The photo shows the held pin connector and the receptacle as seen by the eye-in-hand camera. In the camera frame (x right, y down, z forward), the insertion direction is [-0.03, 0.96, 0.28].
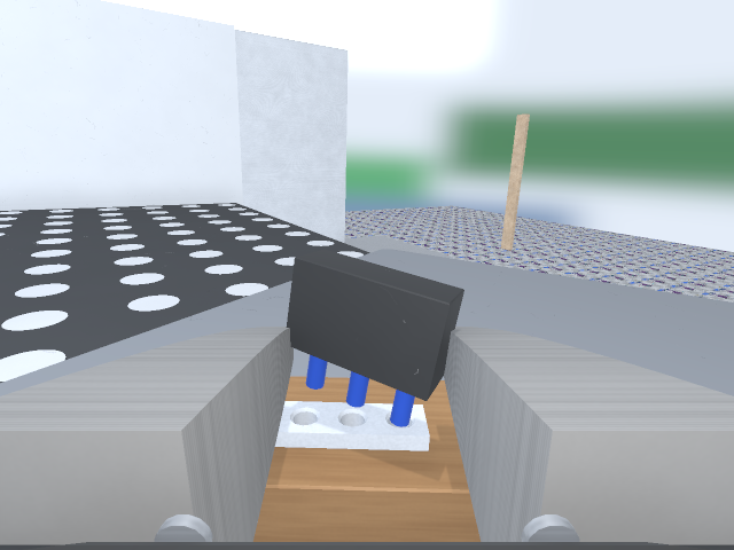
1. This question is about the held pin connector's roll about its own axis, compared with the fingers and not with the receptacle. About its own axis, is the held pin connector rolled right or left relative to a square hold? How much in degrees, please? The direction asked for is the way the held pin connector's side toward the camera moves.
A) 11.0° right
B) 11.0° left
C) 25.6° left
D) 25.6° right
C
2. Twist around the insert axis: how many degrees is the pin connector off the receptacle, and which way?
25.5°, clockwise
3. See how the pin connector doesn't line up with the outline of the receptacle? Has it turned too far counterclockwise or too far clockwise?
clockwise
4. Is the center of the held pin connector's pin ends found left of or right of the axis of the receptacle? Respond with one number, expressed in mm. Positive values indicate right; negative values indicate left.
0.6
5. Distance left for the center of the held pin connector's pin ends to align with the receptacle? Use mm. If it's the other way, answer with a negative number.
0.6
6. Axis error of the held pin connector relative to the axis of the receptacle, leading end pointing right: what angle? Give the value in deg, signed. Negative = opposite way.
-7.5
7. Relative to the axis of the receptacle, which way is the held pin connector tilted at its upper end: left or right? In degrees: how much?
Right, 7.5°
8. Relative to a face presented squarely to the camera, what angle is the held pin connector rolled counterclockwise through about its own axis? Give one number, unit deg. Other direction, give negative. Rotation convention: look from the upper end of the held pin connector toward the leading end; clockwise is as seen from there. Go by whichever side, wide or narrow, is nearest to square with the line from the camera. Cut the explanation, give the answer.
-21.2
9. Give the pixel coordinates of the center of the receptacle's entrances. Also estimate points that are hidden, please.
(352, 417)
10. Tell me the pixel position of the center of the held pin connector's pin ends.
(355, 401)
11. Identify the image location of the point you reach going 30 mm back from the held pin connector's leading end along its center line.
(375, 289)
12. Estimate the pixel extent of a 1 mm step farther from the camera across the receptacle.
2.4
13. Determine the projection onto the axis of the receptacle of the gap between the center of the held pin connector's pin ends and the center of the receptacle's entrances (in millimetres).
4.4 mm
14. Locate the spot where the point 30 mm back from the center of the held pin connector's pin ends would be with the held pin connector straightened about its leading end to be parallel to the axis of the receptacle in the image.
(358, 287)
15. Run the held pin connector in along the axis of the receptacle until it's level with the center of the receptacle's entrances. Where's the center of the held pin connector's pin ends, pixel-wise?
(354, 416)
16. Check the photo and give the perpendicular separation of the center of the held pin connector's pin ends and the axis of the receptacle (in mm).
0.6 mm
